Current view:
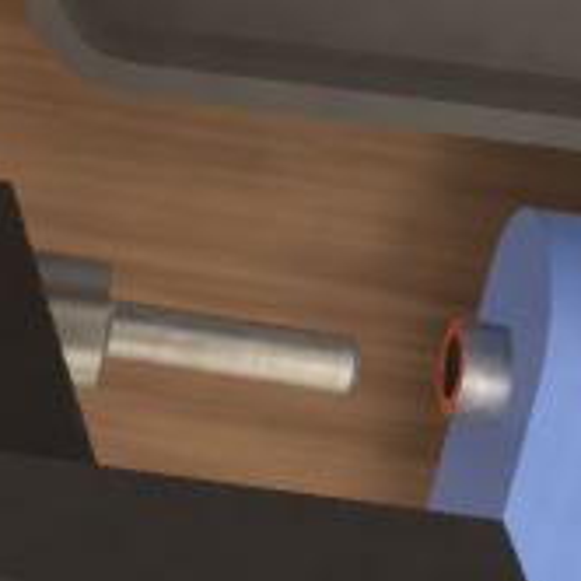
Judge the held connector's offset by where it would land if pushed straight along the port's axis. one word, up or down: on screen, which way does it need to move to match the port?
up
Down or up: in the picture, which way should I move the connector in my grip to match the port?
up
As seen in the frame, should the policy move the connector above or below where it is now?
Above
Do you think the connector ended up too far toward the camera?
Yes
